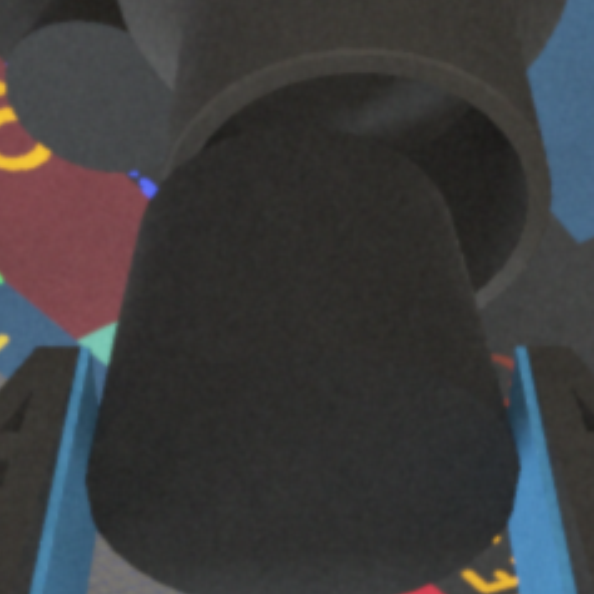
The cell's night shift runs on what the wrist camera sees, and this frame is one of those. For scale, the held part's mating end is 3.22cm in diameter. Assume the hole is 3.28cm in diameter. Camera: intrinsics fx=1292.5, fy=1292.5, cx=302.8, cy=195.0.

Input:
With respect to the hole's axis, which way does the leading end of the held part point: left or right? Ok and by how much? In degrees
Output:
left, 1.4 degrees

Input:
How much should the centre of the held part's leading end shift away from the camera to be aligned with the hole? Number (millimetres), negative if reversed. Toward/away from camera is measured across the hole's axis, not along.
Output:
-1.6

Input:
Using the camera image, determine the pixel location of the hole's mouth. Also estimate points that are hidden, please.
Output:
(355, 213)

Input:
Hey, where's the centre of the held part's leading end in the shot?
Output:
(296, 249)

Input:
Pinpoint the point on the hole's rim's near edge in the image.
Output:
(355, 72)

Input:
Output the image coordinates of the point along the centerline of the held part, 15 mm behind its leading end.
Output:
(299, 371)

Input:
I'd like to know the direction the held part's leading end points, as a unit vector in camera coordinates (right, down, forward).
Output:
[-0.03, -0.66, 0.75]

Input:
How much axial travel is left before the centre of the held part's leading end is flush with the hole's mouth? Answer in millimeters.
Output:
3.2 mm

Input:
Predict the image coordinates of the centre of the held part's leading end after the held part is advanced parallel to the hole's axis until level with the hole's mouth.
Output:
(296, 227)

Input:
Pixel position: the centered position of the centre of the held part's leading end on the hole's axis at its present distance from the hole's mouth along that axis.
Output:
(356, 236)

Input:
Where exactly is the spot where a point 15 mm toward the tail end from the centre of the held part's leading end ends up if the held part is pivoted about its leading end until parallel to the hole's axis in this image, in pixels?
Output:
(295, 369)
